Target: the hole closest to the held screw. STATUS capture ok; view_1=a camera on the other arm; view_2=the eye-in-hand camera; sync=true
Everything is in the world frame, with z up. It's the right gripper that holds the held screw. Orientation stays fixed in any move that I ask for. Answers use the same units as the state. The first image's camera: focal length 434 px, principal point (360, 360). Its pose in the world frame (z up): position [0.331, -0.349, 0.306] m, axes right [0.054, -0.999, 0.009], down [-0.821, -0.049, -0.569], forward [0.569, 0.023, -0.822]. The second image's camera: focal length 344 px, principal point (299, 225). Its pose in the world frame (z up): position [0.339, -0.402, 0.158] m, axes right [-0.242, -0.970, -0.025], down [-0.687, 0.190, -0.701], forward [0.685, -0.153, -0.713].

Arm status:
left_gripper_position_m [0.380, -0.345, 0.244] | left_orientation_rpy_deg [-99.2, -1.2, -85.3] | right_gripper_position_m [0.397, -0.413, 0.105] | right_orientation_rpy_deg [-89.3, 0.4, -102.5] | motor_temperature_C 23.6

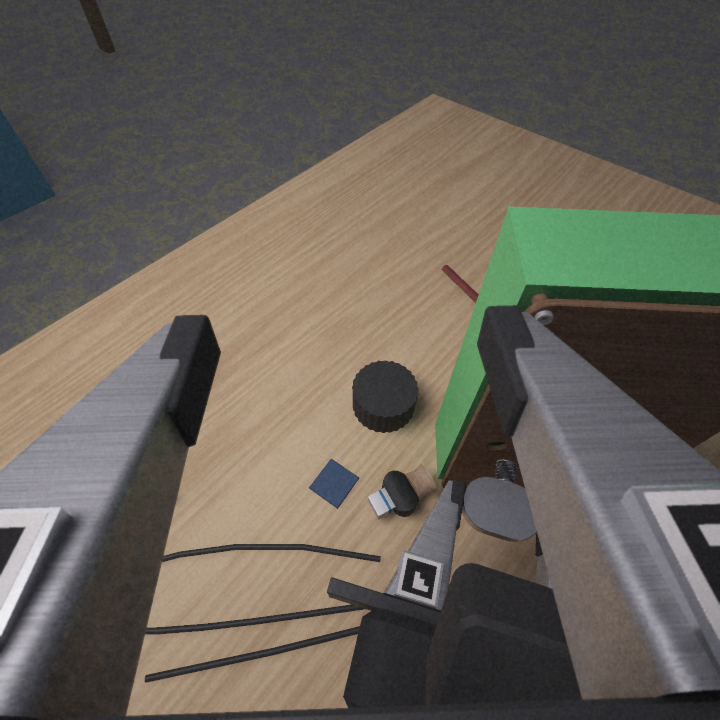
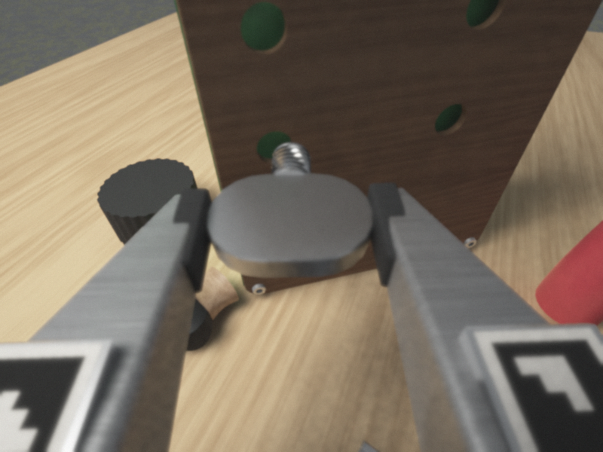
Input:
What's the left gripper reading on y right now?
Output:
-0.345 m
